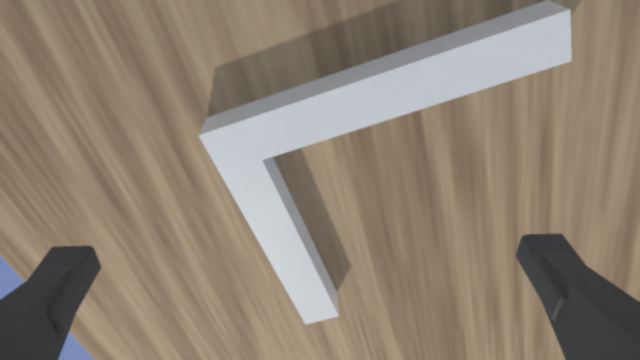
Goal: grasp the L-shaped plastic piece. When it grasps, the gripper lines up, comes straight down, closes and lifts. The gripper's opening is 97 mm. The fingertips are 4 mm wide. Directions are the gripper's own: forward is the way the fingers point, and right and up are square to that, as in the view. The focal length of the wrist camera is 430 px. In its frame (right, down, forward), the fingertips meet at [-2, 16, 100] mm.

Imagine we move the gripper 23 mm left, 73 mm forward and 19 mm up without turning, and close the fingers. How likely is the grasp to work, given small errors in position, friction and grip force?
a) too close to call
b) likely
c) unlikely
c
